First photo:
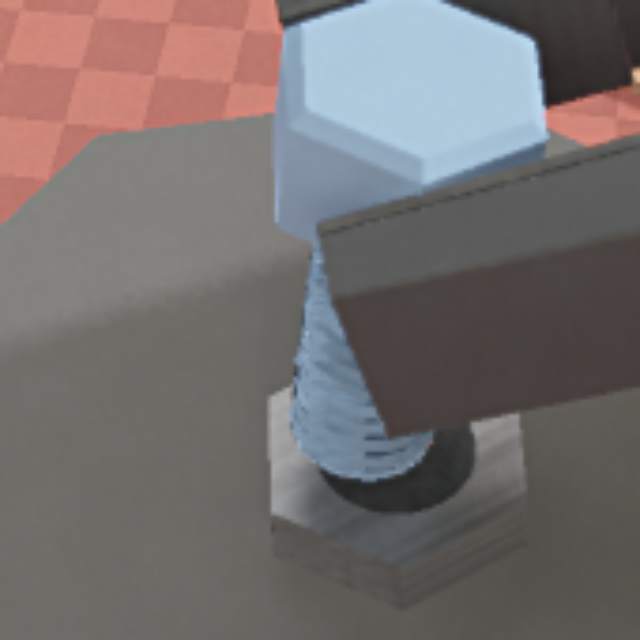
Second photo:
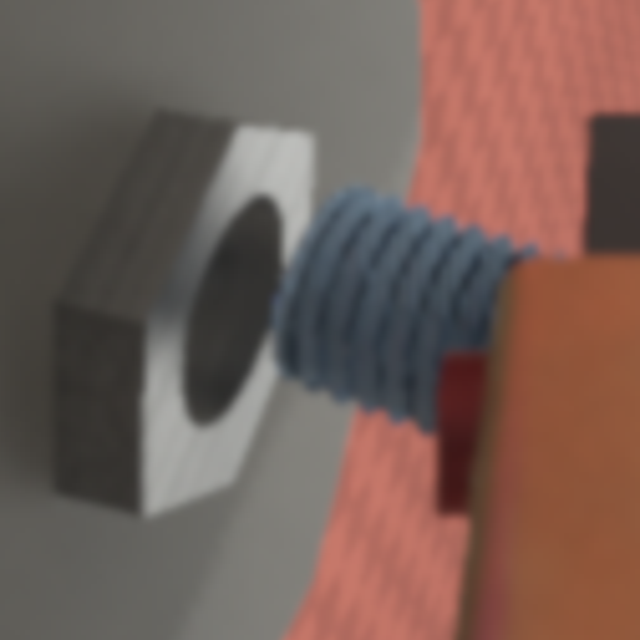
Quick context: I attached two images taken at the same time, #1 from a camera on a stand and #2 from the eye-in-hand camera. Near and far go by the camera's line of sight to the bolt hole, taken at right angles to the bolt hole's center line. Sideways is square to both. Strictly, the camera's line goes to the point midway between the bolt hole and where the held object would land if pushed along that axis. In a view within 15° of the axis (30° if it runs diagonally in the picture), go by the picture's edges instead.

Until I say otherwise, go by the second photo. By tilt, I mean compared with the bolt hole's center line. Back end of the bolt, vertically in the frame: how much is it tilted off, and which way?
7°, down
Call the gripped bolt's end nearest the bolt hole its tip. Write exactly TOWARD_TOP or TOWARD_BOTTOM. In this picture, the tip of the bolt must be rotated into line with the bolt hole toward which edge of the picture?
TOWARD_BOTTOM
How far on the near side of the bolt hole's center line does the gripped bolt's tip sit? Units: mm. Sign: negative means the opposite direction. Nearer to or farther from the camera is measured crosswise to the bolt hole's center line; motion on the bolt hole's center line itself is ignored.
-1.8
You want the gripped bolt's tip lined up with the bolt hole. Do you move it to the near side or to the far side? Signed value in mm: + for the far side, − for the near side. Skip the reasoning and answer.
-1.8
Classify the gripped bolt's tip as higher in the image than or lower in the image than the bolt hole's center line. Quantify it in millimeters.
2.5 mm higher
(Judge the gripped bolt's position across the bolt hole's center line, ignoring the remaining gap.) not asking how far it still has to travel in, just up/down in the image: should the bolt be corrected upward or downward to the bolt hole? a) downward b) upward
a
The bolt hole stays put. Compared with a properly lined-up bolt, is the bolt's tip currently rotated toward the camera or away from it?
The tip is rotated 3° away from the camera.
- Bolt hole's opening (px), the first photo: [396, 449]
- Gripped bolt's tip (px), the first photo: [361, 428]
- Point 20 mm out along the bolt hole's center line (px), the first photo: [397, 287]
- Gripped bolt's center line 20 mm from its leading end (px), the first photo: [388, 250]
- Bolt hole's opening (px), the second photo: [236, 307]
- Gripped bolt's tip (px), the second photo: [319, 279]
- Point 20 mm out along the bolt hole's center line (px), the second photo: [550, 377]
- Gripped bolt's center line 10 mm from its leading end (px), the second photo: [464, 331]
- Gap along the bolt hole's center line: 4.1 mm
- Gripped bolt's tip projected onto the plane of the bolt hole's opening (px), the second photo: [259, 266]
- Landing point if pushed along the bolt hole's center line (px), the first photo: [361, 460]
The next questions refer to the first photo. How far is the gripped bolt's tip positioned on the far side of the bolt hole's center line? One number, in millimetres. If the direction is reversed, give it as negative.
-1.1
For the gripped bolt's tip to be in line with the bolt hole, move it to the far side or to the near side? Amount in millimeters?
1.1 mm to the far side
